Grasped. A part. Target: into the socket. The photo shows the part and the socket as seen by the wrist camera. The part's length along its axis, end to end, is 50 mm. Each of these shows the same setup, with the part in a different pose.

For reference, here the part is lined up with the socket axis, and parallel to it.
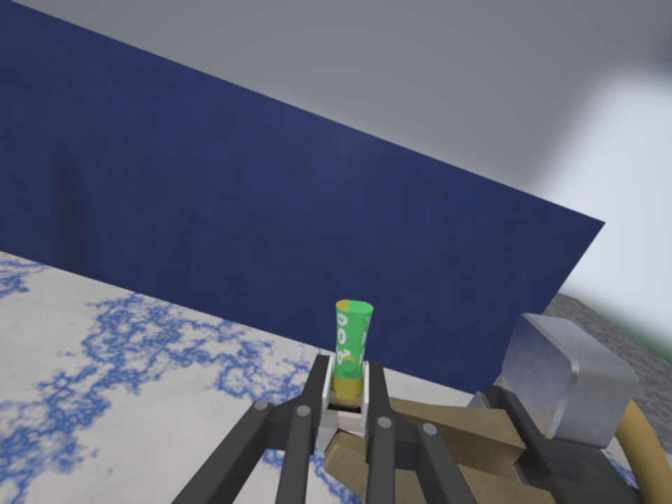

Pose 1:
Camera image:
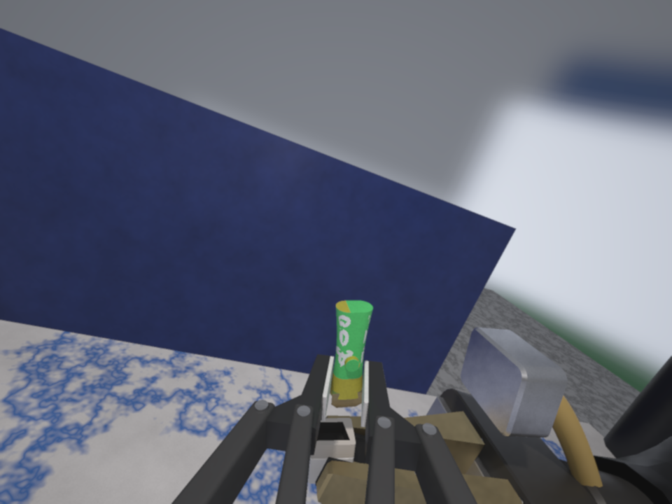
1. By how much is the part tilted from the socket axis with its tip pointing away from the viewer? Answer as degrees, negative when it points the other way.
+2.1
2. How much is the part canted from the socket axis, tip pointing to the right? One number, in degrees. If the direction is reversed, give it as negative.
+0.5
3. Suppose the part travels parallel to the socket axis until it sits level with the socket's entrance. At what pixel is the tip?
(341, 435)
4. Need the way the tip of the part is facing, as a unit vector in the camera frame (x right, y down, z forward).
[-0.07, 0.95, 0.30]
